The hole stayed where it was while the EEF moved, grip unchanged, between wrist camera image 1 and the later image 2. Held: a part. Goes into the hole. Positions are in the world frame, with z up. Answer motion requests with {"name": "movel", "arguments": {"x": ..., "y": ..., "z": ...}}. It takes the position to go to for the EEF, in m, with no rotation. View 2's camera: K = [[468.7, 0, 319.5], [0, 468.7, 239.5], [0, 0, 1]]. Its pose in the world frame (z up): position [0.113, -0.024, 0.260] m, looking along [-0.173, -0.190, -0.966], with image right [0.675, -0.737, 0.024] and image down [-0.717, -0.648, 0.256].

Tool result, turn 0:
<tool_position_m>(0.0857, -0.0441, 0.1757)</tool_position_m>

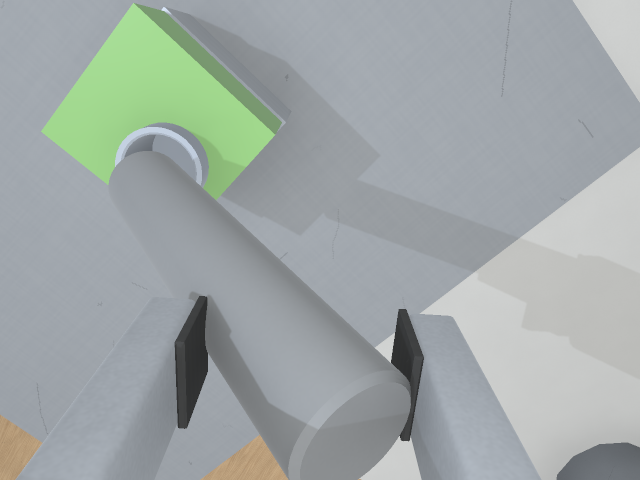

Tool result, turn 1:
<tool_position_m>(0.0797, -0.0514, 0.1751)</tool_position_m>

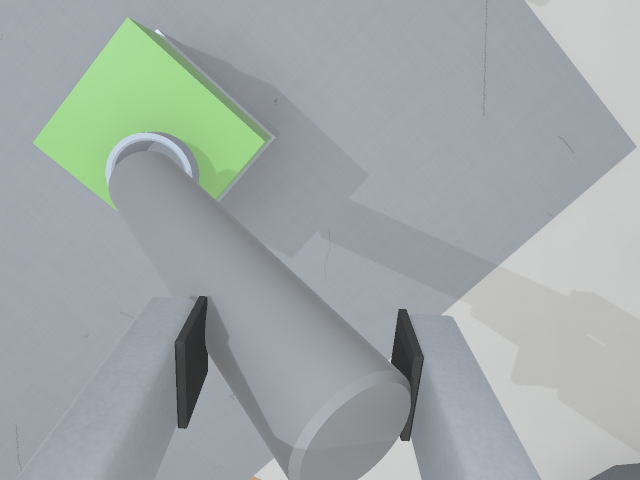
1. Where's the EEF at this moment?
(0.0797, -0.0514, 0.1751)
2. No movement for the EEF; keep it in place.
{"name": "movel", "arguments": {"x": 0.0797, "y": -0.0514, "z": 0.1751}}
